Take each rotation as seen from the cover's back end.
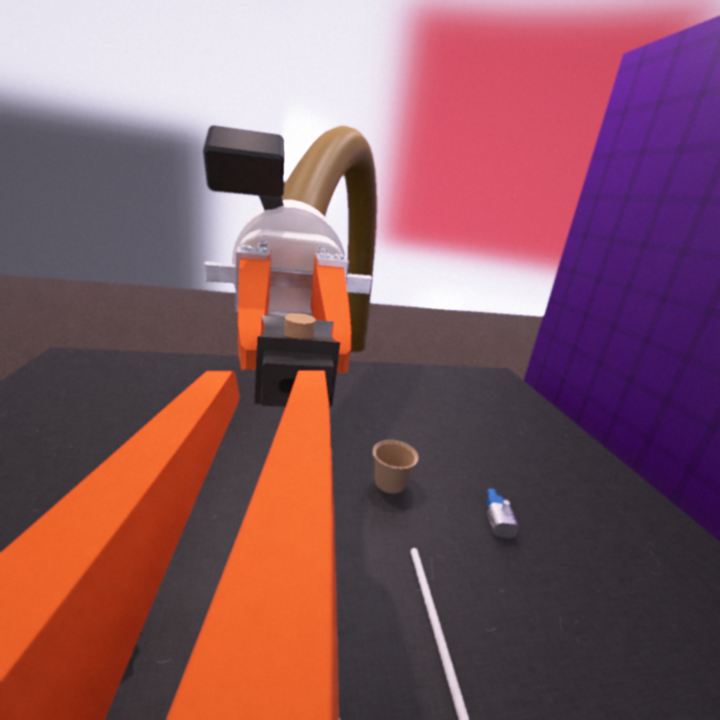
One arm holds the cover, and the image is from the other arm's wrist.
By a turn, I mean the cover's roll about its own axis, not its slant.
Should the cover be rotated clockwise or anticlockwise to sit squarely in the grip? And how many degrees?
Clockwise, 1°
